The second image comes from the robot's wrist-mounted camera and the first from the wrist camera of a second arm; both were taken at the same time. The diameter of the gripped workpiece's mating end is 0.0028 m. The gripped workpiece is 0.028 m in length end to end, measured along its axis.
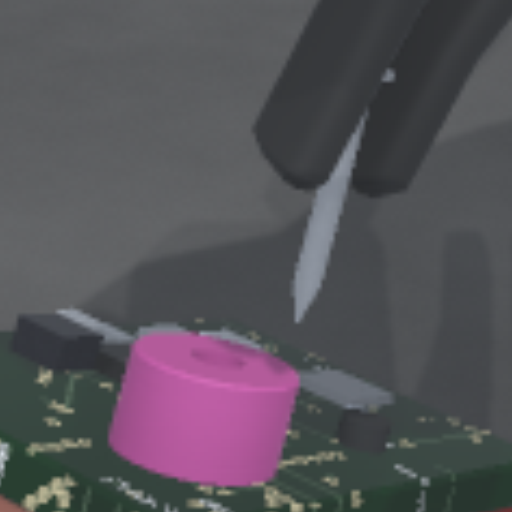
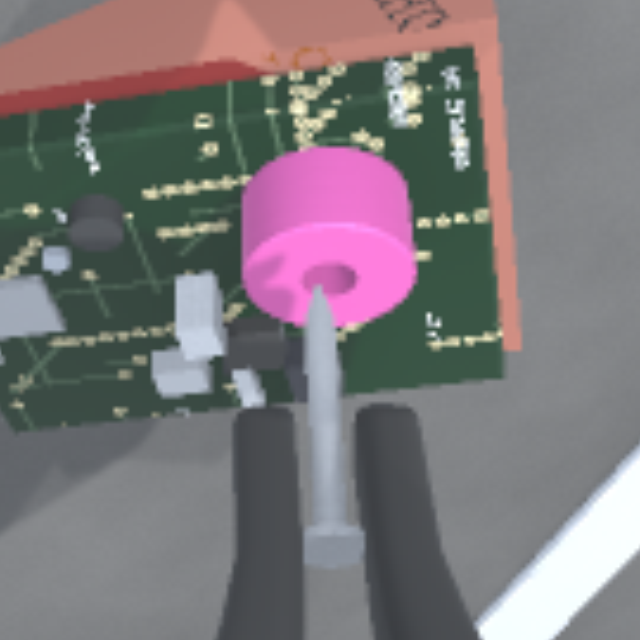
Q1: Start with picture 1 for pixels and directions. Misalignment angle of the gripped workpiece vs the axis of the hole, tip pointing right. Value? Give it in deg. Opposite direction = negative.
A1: 0.0
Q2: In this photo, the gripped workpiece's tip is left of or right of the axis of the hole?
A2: Right
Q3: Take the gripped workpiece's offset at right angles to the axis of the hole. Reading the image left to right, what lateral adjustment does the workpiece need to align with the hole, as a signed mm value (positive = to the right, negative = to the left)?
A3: -7 mm
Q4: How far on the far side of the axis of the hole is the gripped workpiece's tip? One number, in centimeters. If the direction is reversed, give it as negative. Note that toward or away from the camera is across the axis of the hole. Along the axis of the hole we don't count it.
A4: -0.5
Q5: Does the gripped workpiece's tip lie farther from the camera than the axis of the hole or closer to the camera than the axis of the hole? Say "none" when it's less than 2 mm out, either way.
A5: Closer
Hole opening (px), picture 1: (218, 358)
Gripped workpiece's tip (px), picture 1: (296, 322)
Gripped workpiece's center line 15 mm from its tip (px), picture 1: (334, 181)
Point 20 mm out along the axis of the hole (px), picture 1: (267, 175)
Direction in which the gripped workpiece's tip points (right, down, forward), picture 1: [-0.26, 0.97, 0.00]
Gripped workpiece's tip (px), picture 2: (317, 284)
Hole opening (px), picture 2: (329, 280)
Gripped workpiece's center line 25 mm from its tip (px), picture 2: (330, 524)
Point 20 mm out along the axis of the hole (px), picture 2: (340, 451)
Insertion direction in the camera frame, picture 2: [0.00, -0.79, 0.61]
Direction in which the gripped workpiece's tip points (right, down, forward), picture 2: [0.00, -0.79, 0.61]
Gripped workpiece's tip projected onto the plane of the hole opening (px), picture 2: (314, 228)
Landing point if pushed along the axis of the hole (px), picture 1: (279, 386)
